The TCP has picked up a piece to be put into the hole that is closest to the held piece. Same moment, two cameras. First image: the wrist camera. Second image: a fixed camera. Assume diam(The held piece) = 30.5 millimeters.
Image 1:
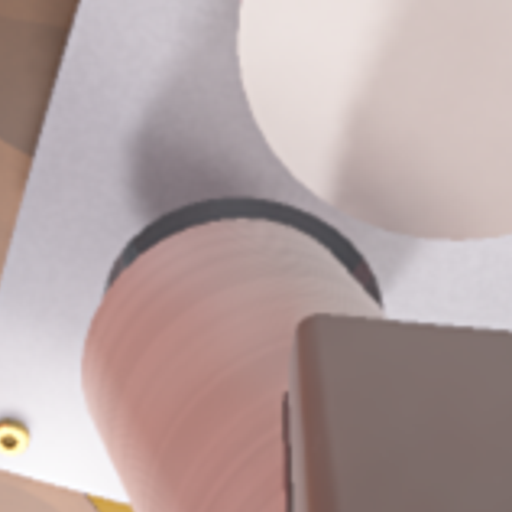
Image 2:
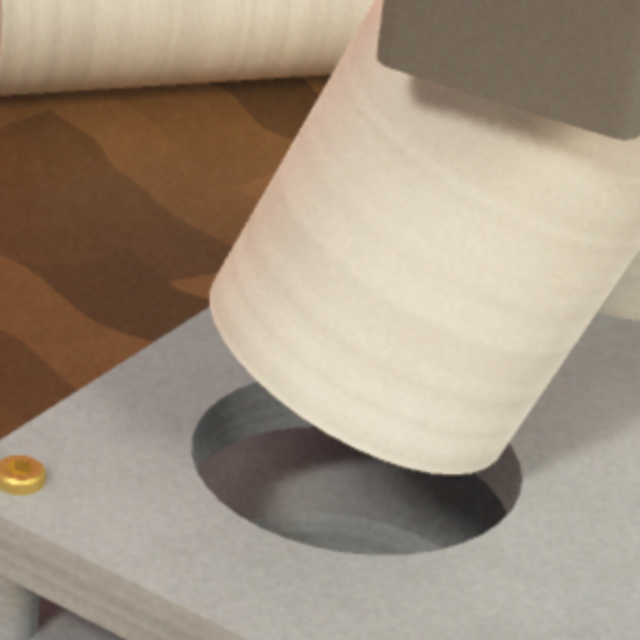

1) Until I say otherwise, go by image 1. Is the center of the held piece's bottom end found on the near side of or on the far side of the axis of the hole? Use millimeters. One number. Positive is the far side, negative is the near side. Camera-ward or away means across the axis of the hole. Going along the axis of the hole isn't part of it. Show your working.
Image 1: tip at [225, 358], hole at [242, 320]
Image 2: tip at [358, 364], hole at [356, 458]
Let g be the gap along the axis, d the offset away from image 1's camera, and s the offset to the right in image 1
s ≈ -1.5 mm
In image 1 it looks 3.9 mm out along the axis: 0.58 g + 0.82 d + 0.01 s = 3.9
In image 2 it looks 8.5 mm out along the axis: 0.84 g - 0.52 d - 0.14 s = 8.5
Solving: g = 8.9 mm, d = -1.5 mm
Final answer: -1.5
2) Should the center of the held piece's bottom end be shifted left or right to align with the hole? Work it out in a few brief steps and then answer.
Tip at [225, 358], hole at [242, 320]
Gap along the axis ≈ 8.9 mm
Pushed straight in, it lands at [229, 308]
Its miss has a component of 13.9 px left
Scale that way ≈ 9.27 px/mm
Offset = 13.9 / 9.27 = 1.5 mm
Final answer: right
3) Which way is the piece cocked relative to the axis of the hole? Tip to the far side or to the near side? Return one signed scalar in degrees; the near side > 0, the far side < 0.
-10
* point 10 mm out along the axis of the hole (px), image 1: [238, 377]
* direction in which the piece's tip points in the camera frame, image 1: [-0.47, -0.36, 0.81]
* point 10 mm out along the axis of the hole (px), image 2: [369, 366]
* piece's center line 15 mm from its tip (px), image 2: [440, 232]
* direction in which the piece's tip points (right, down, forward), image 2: [-0.42, 0.73, 0.54]
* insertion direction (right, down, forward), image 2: [-0.05, 0.80, 0.60]
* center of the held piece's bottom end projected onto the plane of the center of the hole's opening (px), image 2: [346, 446]
